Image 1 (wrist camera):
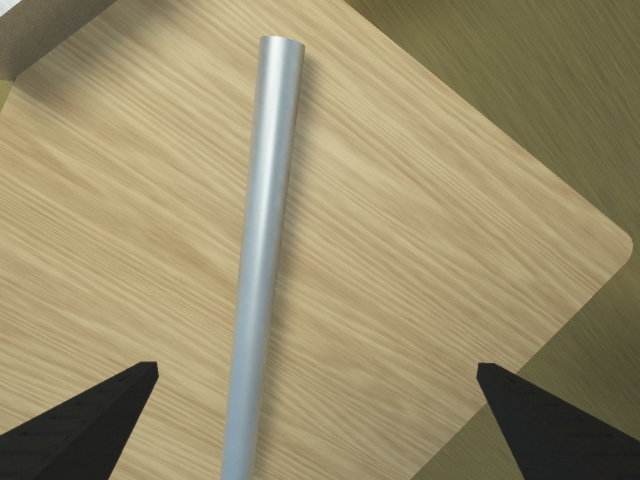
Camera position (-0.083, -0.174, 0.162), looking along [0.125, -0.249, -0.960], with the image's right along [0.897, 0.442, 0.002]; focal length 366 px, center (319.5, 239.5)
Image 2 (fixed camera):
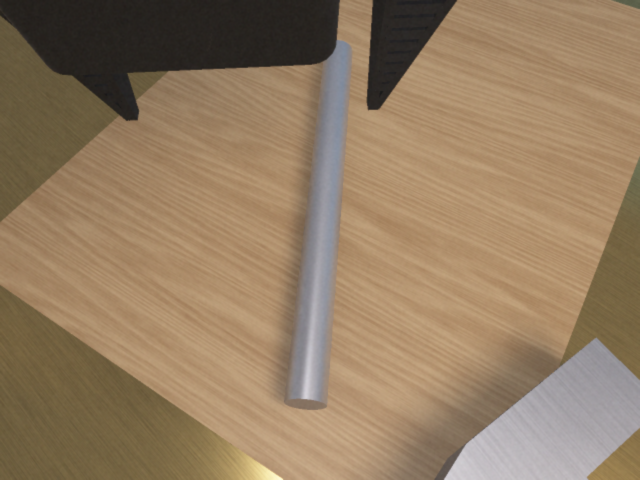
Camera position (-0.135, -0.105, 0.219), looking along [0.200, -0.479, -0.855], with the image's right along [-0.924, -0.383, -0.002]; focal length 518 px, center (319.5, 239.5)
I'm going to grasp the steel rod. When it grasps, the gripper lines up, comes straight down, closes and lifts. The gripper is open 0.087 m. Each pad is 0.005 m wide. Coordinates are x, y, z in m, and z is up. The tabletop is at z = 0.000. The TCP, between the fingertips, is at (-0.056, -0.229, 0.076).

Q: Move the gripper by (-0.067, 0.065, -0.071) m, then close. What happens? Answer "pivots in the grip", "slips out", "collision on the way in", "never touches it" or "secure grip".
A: pivots in the grip

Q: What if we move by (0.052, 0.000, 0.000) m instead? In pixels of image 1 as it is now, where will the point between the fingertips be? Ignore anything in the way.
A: (479, 438)

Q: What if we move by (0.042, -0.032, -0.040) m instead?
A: (374, 408)

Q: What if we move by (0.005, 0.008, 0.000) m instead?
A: (347, 355)

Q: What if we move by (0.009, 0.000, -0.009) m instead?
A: (346, 362)

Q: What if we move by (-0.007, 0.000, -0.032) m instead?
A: (300, 304)

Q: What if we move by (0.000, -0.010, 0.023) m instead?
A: (297, 471)

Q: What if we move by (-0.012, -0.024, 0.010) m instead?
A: (234, 445)

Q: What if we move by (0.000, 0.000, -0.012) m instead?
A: (318, 345)
